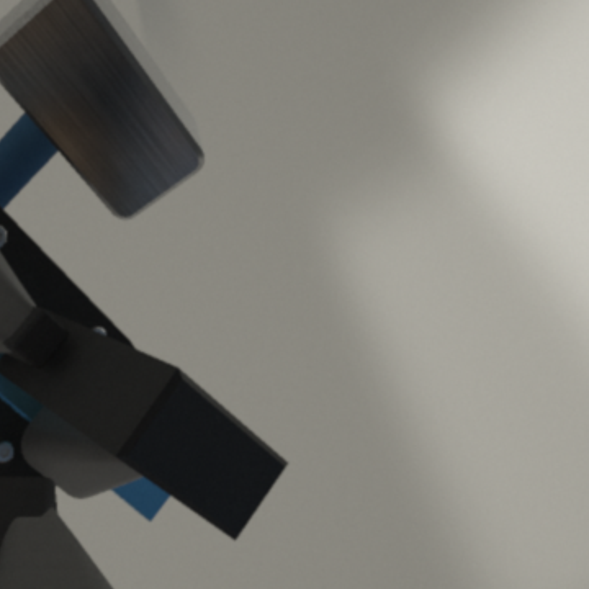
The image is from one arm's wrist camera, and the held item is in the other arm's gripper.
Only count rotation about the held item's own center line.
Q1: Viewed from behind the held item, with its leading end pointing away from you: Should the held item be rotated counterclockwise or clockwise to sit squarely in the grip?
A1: counterclockwise
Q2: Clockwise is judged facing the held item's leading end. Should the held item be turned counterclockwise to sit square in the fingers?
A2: no
